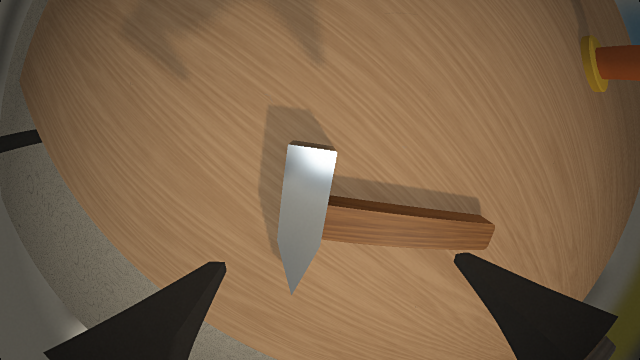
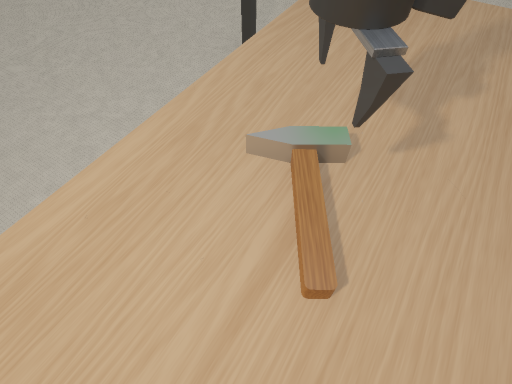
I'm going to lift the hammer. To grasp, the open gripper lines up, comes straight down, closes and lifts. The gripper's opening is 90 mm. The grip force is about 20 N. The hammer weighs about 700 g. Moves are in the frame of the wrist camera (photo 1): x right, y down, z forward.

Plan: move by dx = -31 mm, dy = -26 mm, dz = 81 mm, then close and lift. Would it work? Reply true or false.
true
